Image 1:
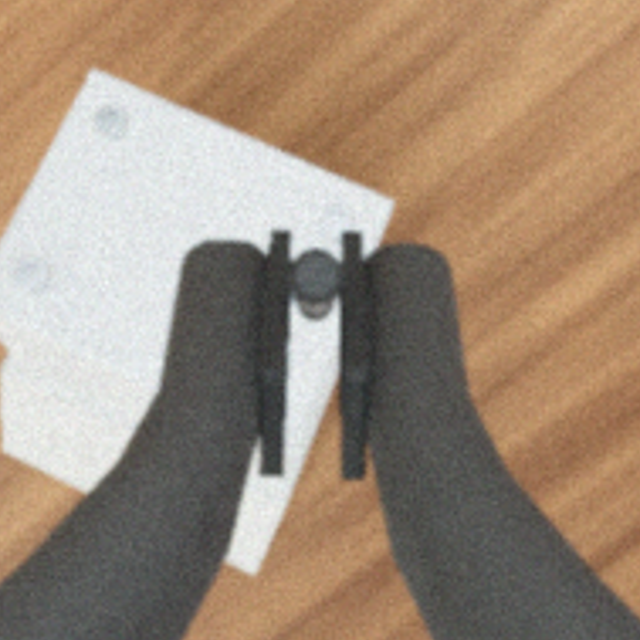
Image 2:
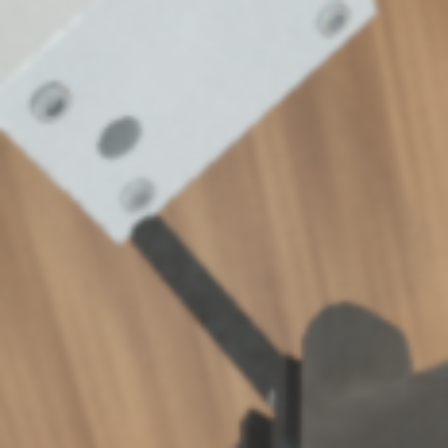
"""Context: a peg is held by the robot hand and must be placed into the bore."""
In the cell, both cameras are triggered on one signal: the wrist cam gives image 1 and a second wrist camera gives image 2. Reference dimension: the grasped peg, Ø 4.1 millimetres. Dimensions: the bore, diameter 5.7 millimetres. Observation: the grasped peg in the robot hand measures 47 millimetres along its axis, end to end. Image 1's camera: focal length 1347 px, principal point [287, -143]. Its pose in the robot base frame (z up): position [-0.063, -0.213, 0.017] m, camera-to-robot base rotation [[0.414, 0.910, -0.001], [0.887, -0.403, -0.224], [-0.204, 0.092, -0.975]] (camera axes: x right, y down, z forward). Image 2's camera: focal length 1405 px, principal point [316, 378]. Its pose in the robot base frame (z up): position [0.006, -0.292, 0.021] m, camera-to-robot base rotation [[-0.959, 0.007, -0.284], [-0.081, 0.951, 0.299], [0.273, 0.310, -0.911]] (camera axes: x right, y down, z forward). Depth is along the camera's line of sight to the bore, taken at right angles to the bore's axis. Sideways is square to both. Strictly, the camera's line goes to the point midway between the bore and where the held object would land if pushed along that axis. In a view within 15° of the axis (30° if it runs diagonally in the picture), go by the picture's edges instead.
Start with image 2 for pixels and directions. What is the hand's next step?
Tilt the peg's rear end 9° away from the viewer, pivoting on its tip. Shift the peg 4 mm to the right and 4 mm away from the viewer. Then push it straight in.
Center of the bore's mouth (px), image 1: [285, 280]
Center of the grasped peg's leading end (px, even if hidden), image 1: [315, 302]
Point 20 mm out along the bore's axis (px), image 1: [294, 241]
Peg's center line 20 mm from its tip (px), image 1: [315, 293]
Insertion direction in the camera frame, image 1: [-0.04, 0.48, 0.88]
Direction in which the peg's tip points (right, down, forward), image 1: [0.02, 0.35, 0.94]
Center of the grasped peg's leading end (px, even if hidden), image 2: [144, 228]
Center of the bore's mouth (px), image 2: [119, 138]
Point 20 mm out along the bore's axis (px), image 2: [220, 249]
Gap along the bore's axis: 14 mm
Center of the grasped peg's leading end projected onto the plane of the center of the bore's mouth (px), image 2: [74, 148]
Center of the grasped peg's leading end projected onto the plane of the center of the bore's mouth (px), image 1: [307, 325]
